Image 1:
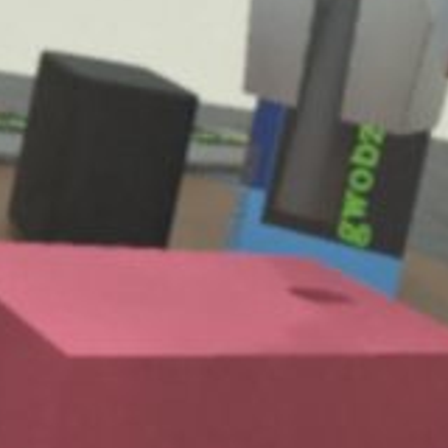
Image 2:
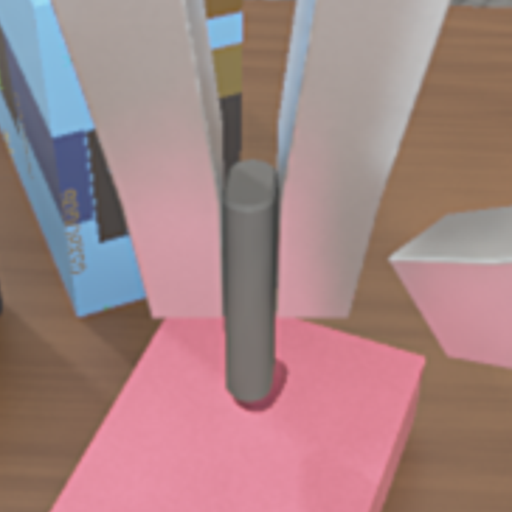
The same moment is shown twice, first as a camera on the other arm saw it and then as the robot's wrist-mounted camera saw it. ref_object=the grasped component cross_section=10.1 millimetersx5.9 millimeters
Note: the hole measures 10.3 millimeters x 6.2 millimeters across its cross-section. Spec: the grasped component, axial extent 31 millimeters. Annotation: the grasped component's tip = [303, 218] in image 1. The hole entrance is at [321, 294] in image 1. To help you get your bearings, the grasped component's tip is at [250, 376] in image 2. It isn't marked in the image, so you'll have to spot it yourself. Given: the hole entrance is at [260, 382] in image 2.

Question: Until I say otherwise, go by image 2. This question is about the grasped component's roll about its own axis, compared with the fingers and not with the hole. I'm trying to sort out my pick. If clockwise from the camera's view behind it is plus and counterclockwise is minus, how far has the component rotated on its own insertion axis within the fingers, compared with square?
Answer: 6.8°

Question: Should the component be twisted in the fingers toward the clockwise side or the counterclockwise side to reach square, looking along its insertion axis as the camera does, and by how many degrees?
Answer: the counterclockwise side, 6.8 degrees

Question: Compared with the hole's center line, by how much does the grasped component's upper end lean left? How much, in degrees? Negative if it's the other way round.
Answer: 1.0

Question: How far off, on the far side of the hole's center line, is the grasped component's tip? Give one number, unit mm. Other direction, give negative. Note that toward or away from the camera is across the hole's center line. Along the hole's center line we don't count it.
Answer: -7.4

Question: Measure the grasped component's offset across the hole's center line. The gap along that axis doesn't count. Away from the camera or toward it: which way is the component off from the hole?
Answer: toward

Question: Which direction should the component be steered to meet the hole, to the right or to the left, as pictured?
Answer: It should be steered to the right.

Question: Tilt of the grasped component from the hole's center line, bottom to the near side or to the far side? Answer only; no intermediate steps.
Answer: near side

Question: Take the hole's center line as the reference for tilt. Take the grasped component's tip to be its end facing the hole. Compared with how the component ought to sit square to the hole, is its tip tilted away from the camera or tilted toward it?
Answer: Toward it

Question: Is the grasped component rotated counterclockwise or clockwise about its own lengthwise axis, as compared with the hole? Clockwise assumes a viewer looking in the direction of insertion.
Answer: counterclockwise

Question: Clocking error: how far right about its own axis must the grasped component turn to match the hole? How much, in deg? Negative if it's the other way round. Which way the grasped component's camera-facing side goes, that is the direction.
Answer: -14.5
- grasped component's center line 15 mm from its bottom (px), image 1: [332, 109]
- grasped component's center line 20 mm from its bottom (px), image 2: [250, 255]
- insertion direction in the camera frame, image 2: [-0.01, 0.70, 0.71]
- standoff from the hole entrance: 10.8 mm
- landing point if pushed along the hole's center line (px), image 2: [249, 425]
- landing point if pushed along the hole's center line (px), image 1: [286, 297]

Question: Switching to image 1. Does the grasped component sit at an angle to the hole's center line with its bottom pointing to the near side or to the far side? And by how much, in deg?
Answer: 7.1° to the near side

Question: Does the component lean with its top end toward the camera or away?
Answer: away

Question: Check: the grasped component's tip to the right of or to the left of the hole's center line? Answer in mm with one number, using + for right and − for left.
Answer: -4.5

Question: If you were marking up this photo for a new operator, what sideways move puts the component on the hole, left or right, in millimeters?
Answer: Right, 4.5 mm
